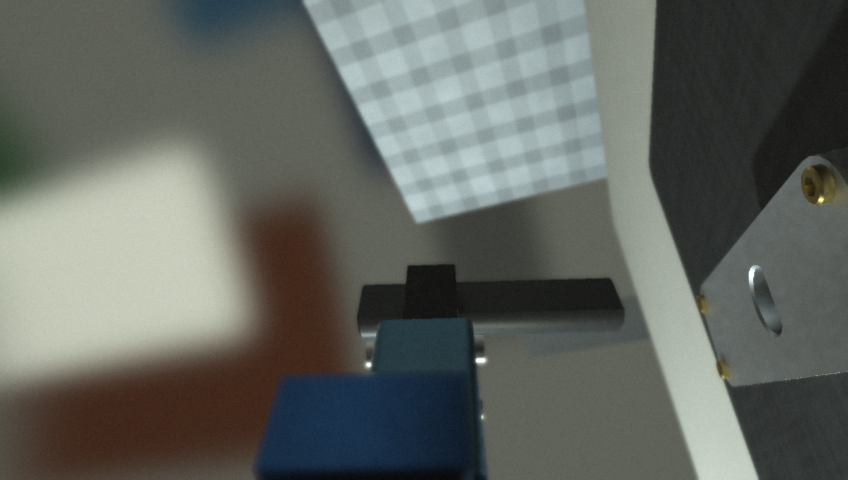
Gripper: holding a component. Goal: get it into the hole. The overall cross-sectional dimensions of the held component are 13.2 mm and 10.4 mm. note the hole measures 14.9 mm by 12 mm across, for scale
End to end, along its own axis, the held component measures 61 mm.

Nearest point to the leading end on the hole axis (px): (621, 324)
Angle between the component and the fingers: 90.0 deg
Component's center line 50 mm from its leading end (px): (406, 309)
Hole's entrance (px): (764, 300)
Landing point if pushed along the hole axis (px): (758, 279)
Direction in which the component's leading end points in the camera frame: [1.00, -0.03, -0.03]
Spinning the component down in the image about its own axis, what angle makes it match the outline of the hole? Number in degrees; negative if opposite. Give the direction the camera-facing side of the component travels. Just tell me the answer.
33.9
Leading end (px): (616, 304)
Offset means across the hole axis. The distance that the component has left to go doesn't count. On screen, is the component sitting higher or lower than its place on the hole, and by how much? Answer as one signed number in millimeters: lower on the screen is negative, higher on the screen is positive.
+4.9 mm
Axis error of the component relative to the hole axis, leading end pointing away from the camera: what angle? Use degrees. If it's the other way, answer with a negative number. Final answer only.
15.1
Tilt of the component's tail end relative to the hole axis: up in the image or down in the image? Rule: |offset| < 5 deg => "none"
Up
